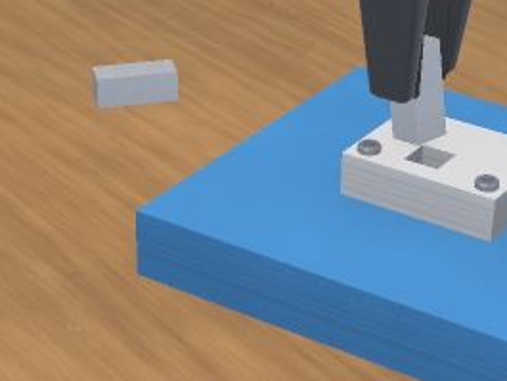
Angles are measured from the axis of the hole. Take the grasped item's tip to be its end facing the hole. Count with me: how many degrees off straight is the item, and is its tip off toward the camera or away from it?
5 degrees, toward the camera.
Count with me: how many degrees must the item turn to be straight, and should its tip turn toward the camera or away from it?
5 degrees, away from the camera.
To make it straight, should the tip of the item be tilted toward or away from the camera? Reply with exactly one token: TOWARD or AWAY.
AWAY
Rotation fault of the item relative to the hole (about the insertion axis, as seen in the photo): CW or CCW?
CW
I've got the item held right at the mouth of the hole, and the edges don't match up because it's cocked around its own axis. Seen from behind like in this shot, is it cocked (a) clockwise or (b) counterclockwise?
a
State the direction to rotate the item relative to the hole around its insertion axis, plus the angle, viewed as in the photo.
counterclockwise, 17°
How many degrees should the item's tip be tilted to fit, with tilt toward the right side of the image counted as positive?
-9°
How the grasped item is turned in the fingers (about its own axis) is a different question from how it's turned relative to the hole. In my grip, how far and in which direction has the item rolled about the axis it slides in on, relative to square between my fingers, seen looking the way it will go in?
17° clockwise
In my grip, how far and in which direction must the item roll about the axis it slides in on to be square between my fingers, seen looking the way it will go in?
17° counterclockwise
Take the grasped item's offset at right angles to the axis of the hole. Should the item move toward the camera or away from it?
toward
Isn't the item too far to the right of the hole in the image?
No
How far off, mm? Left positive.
3 mm
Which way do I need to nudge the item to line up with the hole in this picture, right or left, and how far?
Right, 3 mm
